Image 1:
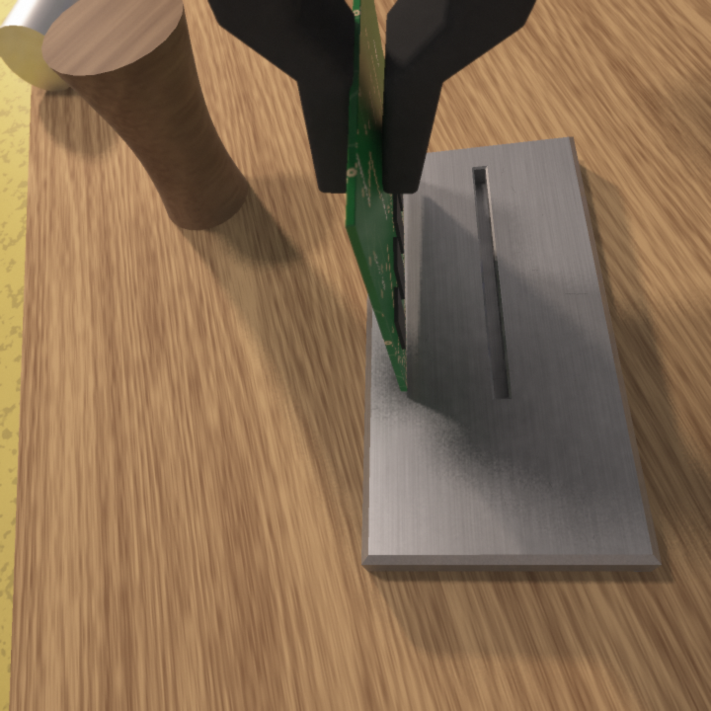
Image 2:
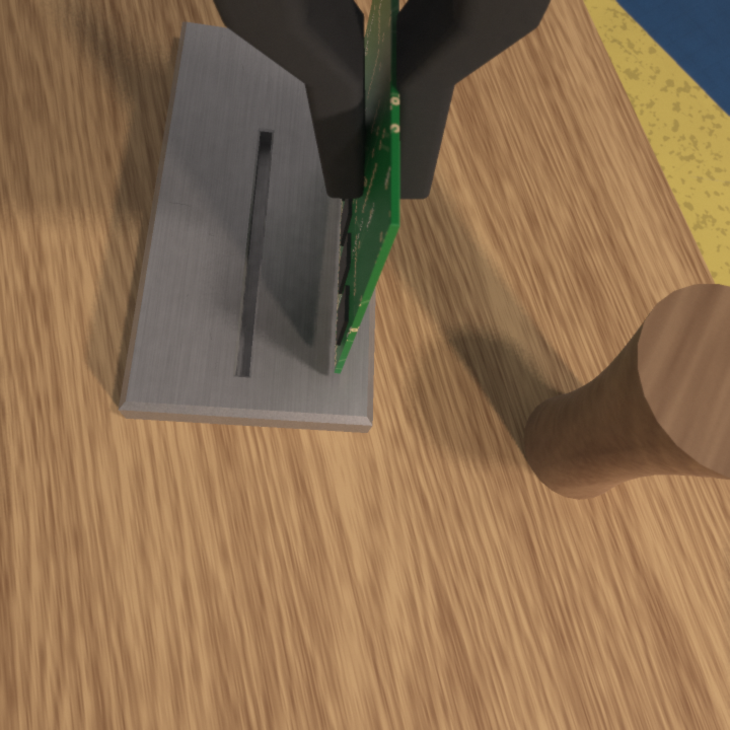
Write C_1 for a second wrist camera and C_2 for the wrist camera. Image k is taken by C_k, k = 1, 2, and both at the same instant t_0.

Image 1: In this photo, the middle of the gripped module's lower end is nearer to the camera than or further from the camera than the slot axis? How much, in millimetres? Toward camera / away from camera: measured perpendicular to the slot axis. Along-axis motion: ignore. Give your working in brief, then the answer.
Image 1: bottom at (402, 266), slot at (489, 269)
Image 2: bottom at (342, 246), slot at (255, 243)
Let g be the gap along the axis, d the offset away from image 1's camera, and s the offset to the right in image 1
s ≈ -23.9 mm
In image 1 it looks 0.7 mm out along the axis: 0.59 g + 0.8 d + 0.1 s = 0.7
In image 2 it looks -0.8 mm out along the axis: 0.5 g - 0.86 d + 0.08 s = -0.8
Solving: g = 3.9 mm, d = 1.0 mm
So: further, 1.0 mm
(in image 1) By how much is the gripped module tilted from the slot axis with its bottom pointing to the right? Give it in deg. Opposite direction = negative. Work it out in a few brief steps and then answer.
Bottom at (402, 266)
50 mm back along its center line: (370, 128)
If it were straight, that would be at (376, 121)
The difference has a component of 5.8 px to the left
At about 4.86 px/mm, that's 5.8 / 4.86 = 1.2 mm
Its top leans asin(1.2 / 50) = 1° that way, so its bottom points to the right
So: 1
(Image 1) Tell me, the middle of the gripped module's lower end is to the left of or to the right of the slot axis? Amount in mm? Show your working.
Bottom at (402, 266), slot at (489, 269)
Gap along the axis ≈ 3.9 mm
Pushed straight in, it lands at (403, 274)
Its miss has a component of 86.3 px to the left
Scale that way ≈ 3.61 px/mm
Offset = 86.3 / 3.61 = 23.9 mm
So: left, 23.9 mm
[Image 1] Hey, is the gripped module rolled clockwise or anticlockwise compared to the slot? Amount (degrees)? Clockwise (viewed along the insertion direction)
0°
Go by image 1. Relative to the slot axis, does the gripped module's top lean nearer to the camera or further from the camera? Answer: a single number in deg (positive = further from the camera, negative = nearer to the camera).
-2
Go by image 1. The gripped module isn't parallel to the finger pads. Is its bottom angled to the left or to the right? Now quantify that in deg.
right, 11°
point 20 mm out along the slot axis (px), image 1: (491, 221)
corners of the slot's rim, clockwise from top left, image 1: (473, 168), (485, 167), (509, 396), (494, 397)
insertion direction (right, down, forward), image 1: [0.17, 0.47, 0.87]
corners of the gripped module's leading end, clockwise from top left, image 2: (343, 143), (348, 143), (340, 368), (334, 367)
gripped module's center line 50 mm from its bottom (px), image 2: (377, 114)
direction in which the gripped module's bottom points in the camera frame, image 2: [-0.18, 0.36, 0.92]
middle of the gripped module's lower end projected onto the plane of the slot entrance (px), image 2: (340, 253)
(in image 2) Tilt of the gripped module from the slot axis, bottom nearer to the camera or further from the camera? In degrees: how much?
nearer, 2°
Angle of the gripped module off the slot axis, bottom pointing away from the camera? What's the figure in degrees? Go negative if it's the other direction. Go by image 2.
-2
